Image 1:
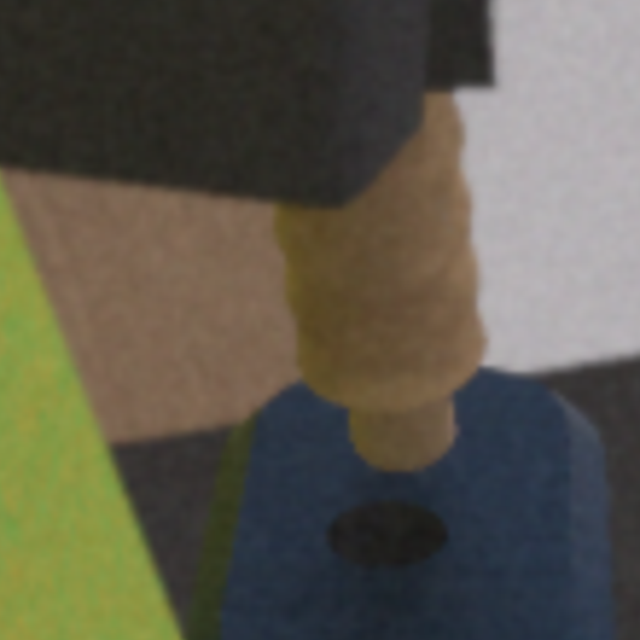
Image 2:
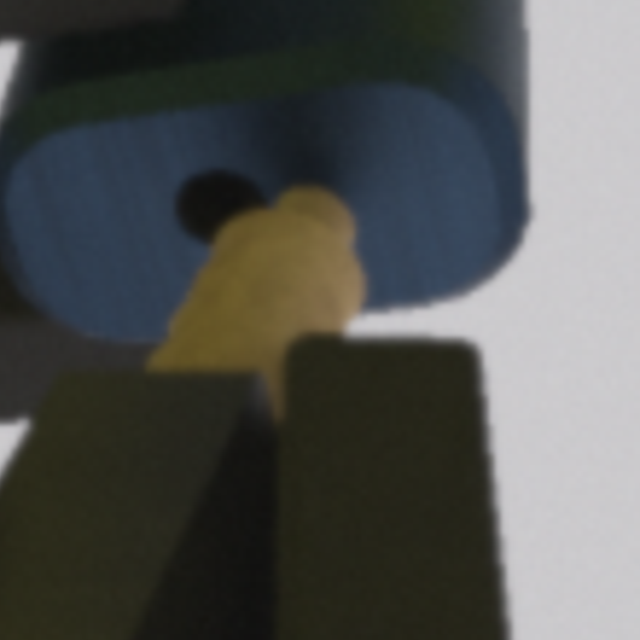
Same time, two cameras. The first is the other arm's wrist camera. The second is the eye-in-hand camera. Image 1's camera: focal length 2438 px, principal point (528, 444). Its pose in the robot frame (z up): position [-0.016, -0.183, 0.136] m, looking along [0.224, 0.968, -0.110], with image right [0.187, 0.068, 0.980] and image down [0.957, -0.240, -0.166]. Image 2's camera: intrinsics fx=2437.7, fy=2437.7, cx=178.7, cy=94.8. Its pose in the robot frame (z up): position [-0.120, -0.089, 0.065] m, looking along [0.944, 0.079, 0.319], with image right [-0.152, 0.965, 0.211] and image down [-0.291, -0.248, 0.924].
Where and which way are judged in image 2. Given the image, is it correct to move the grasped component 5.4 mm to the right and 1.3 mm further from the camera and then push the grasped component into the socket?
Not yet. That move goes the wrong way. Swing the grasped component's tail end 11.8° to the right, pivoting on its tip. Shift the grasped component 5.4 mm to the left and 1.3 mm further from the camera. Then push it straight in.
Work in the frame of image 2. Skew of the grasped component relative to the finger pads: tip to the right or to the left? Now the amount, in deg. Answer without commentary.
Right, 16.0°
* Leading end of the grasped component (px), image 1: (404, 437)
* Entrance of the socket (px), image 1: (387, 533)
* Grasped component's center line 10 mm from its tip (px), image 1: (381, 272)
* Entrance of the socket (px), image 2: (220, 209)
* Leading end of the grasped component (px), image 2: (314, 222)
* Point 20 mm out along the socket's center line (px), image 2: (182, 432)
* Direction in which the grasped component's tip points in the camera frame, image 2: [0.31, -0.49, 0.81]
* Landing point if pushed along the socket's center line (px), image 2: (316, 204)
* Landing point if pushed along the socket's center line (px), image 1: (405, 469)
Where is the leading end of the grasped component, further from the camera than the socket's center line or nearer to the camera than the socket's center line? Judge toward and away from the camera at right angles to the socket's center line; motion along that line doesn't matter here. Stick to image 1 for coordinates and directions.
Further
